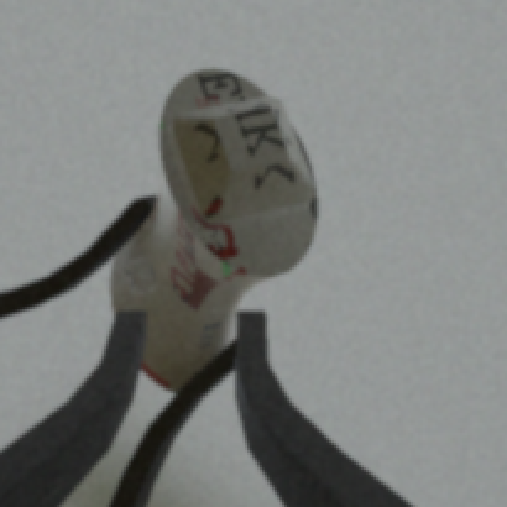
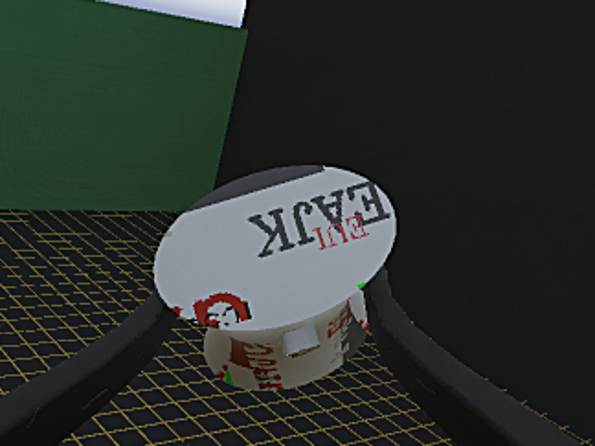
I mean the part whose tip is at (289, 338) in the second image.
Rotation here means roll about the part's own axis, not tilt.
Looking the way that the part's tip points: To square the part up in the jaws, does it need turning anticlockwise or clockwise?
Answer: clockwise

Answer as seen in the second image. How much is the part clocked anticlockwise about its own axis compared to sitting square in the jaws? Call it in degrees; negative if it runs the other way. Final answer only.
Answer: 17.8

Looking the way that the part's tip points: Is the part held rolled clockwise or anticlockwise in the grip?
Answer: anticlockwise

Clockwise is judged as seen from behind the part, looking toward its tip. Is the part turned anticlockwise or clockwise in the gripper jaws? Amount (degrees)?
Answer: 17.8° anticlockwise

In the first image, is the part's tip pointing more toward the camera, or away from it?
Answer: toward
